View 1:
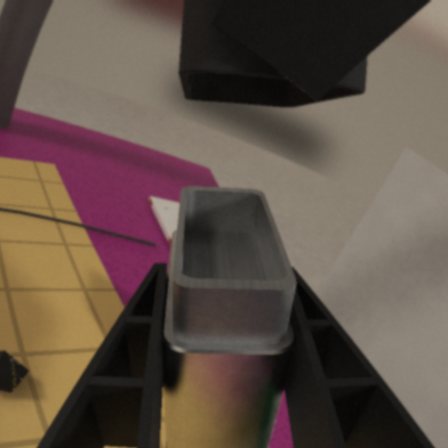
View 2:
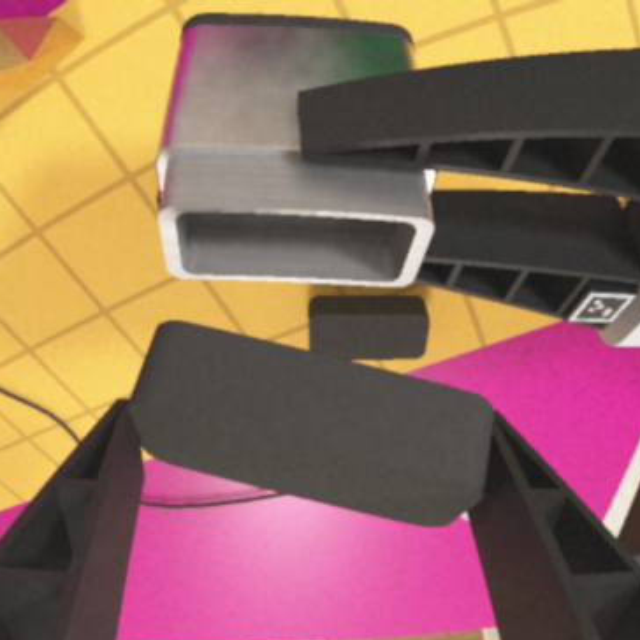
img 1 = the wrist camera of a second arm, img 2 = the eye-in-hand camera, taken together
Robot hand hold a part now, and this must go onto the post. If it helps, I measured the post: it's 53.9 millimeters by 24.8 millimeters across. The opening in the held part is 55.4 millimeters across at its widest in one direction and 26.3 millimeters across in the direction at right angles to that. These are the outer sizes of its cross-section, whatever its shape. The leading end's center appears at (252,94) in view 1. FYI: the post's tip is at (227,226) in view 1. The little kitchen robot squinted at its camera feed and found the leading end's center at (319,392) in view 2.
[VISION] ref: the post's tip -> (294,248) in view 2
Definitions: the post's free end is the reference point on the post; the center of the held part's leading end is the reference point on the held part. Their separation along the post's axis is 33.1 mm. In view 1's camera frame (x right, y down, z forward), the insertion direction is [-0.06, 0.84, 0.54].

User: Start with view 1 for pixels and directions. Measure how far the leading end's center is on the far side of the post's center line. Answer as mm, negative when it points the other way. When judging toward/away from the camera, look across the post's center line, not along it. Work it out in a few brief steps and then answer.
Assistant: View 1: leading end at (252,94), post at (227,226)
View 2: leading end at (319,392), post at (294,248)
Let g be the gap along the axis, d the offset away from view 1's camera, and s the offset to the right in view 1
s ≈ 3.1 mm
In view 1 it looks 28.0 mm out along the axis: 0.9 g + 0.44 d - 0.01 s = 28.0
In view 2 it looks 4.6 mm across the axis (right is positive): -0.98 d + 0.18 s = 4.6
Solving: g = 33.2 mm, d = -4.1 mm
So: -4.1
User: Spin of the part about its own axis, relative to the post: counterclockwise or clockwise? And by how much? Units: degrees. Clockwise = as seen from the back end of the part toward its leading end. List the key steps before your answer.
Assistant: Across its leading end, its midline runs from (182,90) to (320,102)
Matched to the post, that would run from (182,90) to (320,102)
So it's rolled about 0°
So: 0 deg
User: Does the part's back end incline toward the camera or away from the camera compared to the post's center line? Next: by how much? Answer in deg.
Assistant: 13 deg away
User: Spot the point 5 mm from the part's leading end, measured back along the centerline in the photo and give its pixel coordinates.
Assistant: (254,71)
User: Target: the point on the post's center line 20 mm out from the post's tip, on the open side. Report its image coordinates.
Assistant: (234,147)
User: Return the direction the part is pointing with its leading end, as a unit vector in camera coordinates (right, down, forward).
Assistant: [-0.07, 0.94, 0.33]
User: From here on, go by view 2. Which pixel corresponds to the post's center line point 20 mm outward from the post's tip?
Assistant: (293,333)
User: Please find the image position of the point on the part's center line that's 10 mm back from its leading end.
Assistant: (306,444)
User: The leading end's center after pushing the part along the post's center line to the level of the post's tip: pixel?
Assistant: (317,242)
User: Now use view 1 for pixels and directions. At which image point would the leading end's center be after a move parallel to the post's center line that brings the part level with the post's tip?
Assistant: (239,235)
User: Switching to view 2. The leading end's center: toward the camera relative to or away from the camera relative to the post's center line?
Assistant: Toward
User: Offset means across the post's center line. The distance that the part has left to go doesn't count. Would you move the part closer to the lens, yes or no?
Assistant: No
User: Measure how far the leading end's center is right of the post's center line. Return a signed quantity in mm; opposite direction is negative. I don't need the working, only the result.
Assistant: 4.6
